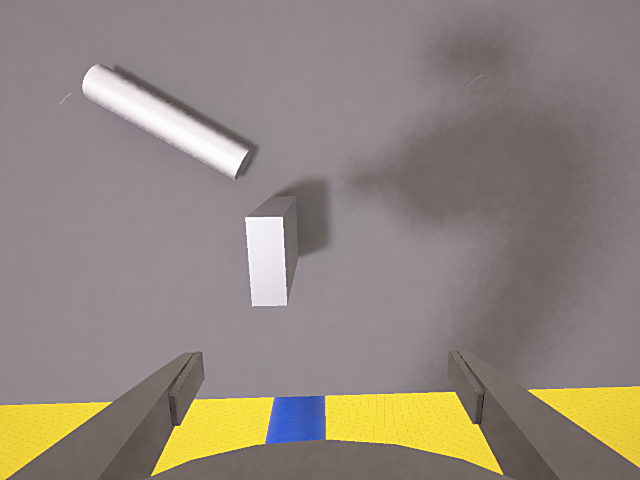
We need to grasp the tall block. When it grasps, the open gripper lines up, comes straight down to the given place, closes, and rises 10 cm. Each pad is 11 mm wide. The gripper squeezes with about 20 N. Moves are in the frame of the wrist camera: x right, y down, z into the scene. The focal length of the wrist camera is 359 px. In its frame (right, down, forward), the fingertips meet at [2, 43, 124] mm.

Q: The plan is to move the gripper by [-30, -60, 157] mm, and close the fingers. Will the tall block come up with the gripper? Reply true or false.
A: true

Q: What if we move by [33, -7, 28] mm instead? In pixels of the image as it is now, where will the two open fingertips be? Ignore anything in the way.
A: [303, 325] and [502, 324]

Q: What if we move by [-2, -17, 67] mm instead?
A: [241, 289] and [399, 288]
